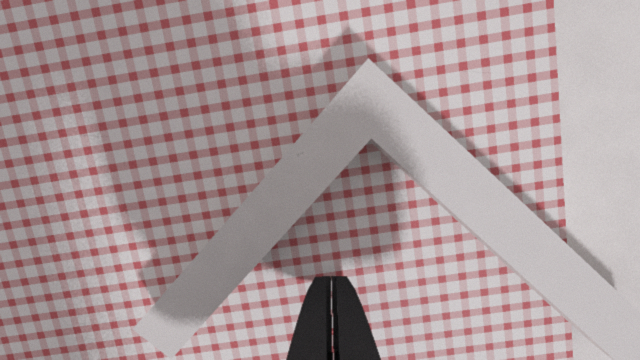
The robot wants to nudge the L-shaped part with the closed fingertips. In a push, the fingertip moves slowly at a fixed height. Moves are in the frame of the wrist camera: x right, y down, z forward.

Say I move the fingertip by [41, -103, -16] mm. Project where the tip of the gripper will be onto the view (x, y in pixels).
[446, 9]

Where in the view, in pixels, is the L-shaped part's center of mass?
[388, 224]

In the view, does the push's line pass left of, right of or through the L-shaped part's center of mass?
Left of it

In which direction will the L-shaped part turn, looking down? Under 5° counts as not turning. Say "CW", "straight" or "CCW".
CW

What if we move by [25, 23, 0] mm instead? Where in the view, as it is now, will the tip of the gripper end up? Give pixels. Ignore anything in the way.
[392, 339]

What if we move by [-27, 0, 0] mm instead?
[264, 282]
